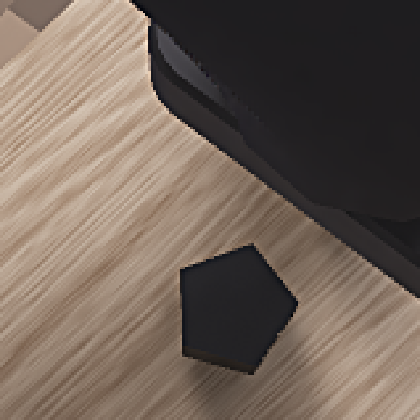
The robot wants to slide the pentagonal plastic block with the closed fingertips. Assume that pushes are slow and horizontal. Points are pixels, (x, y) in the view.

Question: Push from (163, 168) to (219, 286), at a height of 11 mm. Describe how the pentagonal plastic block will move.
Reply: It slides along with almost no turn.
